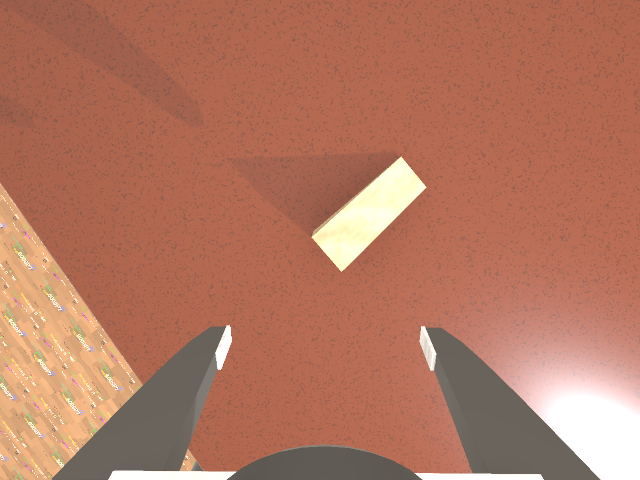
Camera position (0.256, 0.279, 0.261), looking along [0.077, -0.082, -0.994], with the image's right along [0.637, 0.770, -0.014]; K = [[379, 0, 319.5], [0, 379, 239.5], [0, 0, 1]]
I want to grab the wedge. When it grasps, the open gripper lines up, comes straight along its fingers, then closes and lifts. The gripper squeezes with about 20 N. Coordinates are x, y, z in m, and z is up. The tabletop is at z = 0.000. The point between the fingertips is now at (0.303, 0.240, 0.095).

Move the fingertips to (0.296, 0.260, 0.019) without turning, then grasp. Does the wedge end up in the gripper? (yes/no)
no

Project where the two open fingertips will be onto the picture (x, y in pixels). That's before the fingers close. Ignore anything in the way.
(276, 264) and (408, 264)

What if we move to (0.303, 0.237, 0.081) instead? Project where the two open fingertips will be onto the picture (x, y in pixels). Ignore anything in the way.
(234, 326) and (408, 327)

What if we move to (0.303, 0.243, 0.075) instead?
(245, 315) and (415, 315)

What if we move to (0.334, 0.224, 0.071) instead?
(257, 378) and (420, 378)

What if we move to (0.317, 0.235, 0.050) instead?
(260, 328) and (409, 329)

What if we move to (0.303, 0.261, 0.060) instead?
(275, 286) and (434, 287)

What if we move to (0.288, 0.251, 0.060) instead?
(244, 276) and (403, 277)

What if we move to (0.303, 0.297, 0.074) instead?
(326, 248) and (500, 248)
